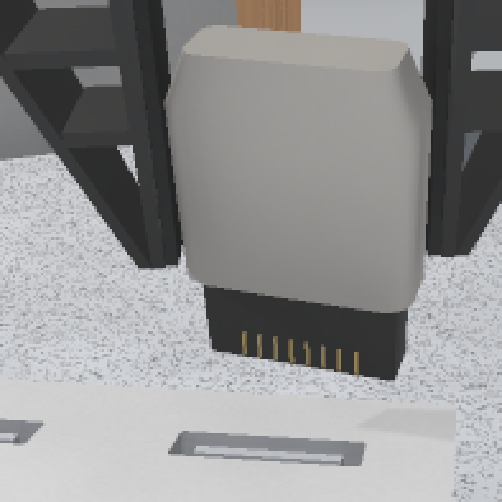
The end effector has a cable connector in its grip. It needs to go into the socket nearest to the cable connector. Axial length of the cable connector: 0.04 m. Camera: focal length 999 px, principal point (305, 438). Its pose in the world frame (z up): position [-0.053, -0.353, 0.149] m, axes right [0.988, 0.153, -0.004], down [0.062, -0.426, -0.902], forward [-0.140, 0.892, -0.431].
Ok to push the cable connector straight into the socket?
No. Tilt the cable connector's tail end 2° right and 17° away from the camera, pivoting on its leading end. Turn it 9° counterclockwise, as seen from its tail end. Shift the cable connector 5 mm left and 4 mm toward the camera. Then push it straight in.

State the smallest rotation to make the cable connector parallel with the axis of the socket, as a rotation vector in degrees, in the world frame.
[-17, -1, 0]

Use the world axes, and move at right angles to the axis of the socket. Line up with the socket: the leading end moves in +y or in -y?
-y

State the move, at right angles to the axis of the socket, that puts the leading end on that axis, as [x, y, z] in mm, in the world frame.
[-4.7, -4.5, 0.0]

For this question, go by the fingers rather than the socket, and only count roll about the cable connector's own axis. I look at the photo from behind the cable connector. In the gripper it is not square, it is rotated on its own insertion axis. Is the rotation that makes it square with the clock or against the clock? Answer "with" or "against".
against

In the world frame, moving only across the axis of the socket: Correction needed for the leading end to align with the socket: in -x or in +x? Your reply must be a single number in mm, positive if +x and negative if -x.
-5
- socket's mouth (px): (267, 448)
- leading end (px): (307, 351)
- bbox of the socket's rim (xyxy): [166, 430, 366, 467]
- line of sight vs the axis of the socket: 64°
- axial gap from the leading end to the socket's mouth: 12 mm
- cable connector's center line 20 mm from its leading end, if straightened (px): (307, 197)
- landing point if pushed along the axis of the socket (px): (308, 436)
